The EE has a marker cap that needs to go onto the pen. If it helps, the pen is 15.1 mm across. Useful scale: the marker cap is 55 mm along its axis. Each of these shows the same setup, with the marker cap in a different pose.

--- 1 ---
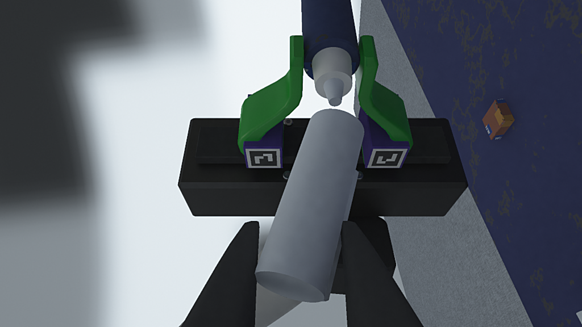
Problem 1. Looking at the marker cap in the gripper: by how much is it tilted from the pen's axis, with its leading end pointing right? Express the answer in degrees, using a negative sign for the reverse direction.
16
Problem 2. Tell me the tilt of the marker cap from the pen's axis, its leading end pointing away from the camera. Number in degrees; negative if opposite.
3
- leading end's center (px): (336, 128)

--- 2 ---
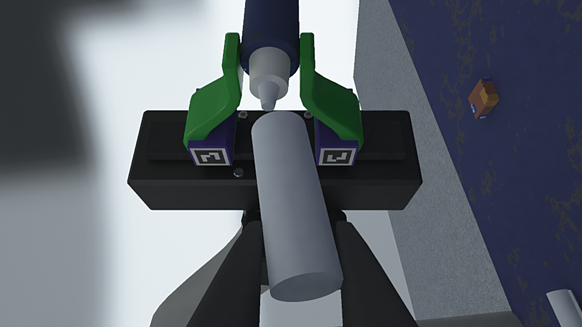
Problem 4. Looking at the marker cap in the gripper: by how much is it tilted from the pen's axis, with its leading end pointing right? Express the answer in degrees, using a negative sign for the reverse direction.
-8
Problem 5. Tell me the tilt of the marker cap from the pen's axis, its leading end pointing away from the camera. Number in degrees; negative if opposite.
9
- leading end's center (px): (278, 130)

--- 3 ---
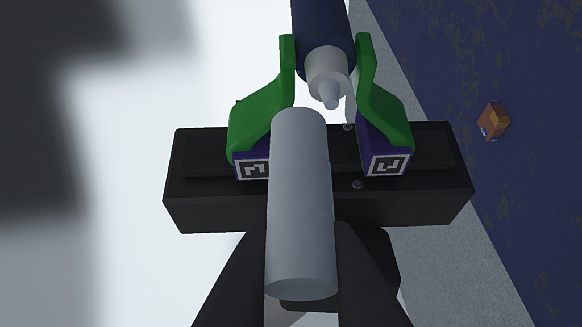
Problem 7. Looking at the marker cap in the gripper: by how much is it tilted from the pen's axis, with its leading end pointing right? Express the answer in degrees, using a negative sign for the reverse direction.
2
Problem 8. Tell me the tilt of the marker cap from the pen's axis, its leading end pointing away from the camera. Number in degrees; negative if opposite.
0
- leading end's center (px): (298, 125)

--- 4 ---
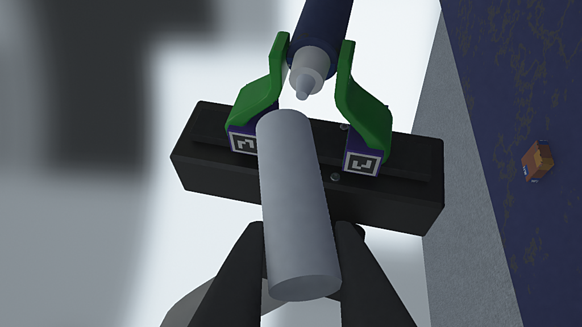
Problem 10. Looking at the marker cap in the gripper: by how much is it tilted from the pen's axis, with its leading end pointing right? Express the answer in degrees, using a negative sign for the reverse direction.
-19
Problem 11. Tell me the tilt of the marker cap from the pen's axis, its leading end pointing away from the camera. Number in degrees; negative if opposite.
5
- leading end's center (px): (283, 128)

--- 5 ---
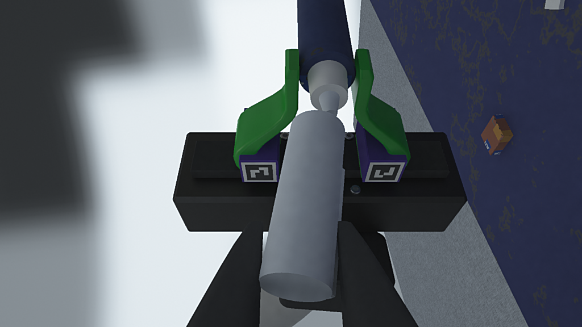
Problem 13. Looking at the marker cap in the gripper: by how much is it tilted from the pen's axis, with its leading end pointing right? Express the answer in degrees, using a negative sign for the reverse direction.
8
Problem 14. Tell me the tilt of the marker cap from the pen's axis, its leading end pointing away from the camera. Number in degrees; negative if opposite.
2
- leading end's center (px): (317, 129)

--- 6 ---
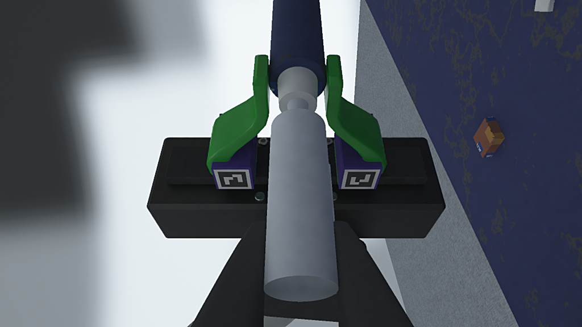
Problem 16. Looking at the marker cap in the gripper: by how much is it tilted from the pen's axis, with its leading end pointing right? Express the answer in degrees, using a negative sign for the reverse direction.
0
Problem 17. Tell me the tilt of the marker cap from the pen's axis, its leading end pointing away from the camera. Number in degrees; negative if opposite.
0
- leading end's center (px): (298, 127)

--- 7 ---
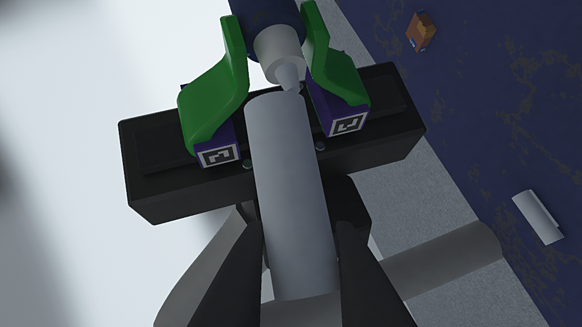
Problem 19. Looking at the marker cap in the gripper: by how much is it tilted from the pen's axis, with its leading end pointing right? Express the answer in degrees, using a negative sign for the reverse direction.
7
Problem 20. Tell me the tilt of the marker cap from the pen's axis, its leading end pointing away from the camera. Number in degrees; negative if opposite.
-9
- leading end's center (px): (274, 104)

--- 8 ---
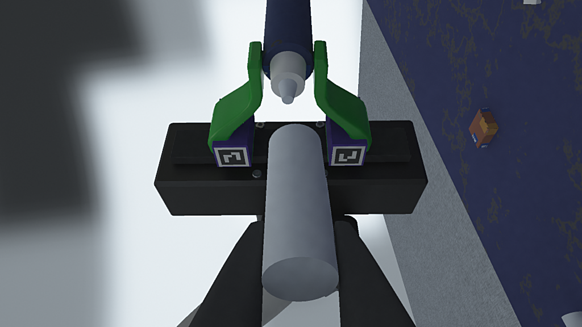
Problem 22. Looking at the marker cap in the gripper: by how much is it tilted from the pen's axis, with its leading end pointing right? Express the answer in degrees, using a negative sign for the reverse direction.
-1
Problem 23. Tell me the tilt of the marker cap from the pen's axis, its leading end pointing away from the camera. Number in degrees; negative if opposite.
13
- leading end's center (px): (294, 145)
